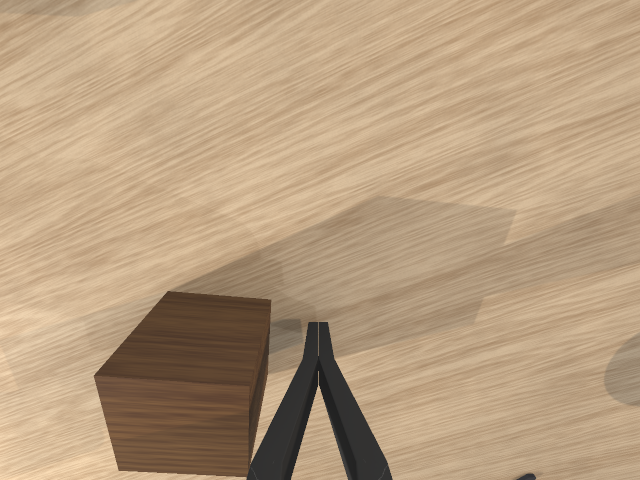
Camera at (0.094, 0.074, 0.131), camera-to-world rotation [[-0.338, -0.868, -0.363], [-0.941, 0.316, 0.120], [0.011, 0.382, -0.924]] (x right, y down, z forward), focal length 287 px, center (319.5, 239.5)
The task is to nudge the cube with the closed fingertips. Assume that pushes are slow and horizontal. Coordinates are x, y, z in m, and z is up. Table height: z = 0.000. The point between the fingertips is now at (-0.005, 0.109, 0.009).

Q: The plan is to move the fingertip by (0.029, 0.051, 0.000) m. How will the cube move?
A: It slides, and turns counterclockwise by about 30° (seen from above).

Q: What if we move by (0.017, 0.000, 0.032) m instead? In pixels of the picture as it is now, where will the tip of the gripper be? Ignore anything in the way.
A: (304, 357)

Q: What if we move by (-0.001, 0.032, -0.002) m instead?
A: (265, 349)

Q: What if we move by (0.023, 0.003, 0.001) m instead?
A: (297, 302)
